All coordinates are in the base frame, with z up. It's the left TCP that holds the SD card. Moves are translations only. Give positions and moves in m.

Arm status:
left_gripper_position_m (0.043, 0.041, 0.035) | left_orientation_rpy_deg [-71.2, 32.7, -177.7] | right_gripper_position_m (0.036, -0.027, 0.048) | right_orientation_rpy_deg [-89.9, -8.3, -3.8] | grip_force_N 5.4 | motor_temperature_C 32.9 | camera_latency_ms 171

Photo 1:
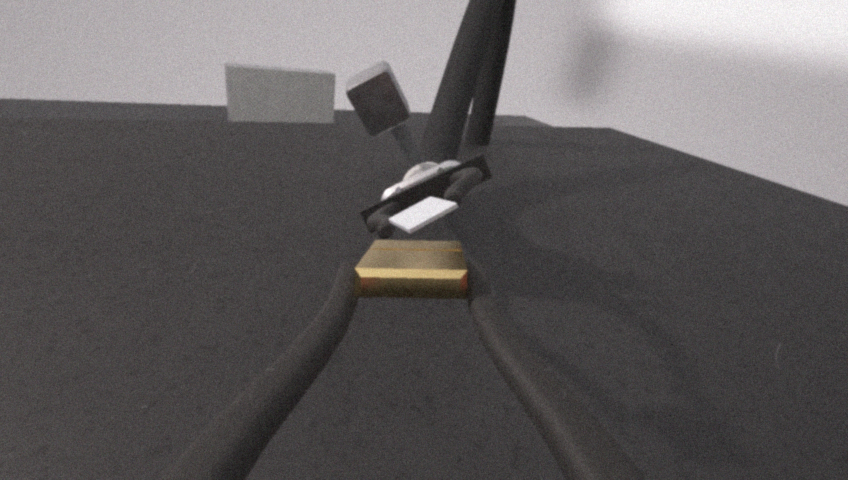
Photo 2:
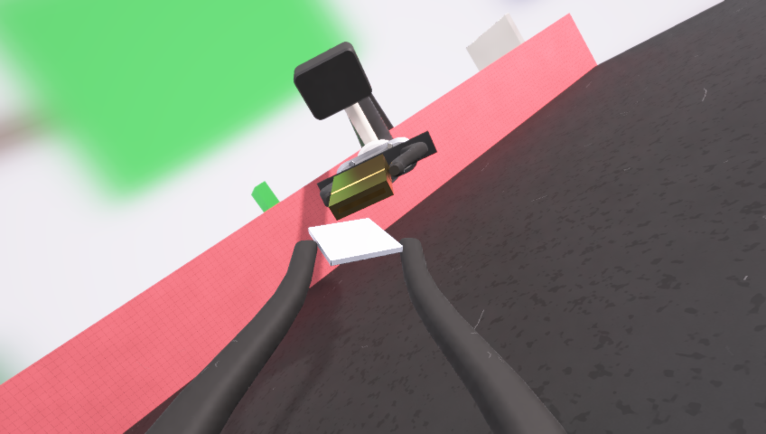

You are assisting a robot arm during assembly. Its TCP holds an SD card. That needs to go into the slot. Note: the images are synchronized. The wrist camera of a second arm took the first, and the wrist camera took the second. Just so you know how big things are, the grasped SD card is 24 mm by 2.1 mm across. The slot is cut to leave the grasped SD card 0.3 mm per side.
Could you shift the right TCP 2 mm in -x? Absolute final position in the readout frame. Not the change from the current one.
(0.034, -0.027, 0.048)
